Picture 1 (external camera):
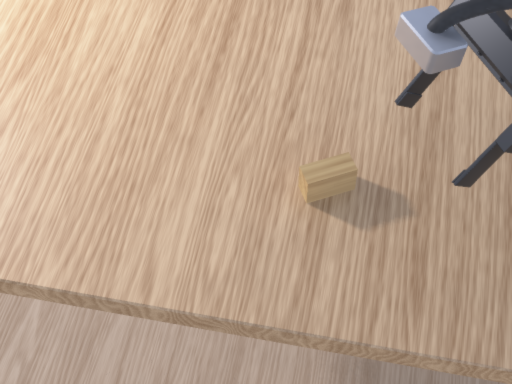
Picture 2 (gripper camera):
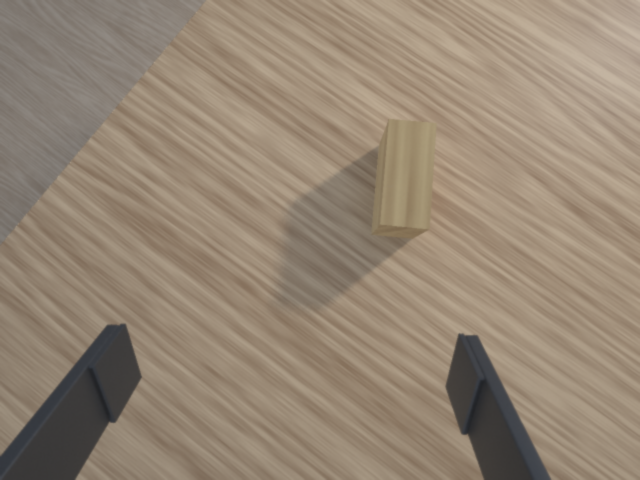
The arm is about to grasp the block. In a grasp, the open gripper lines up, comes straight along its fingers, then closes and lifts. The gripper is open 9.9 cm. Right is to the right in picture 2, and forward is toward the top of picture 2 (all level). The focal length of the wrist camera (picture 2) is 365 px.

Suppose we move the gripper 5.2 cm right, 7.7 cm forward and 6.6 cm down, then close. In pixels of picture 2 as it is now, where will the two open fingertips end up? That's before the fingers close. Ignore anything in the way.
[309, 175] and [501, 179]

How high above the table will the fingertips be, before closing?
2.4 cm

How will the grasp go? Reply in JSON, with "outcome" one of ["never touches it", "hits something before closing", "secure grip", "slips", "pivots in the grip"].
{"outcome": "secure grip"}

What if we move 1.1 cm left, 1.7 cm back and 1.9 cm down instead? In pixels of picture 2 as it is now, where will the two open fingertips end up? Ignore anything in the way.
[129, 391] and [404, 400]

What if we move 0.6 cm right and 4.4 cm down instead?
[201, 333] and [430, 340]
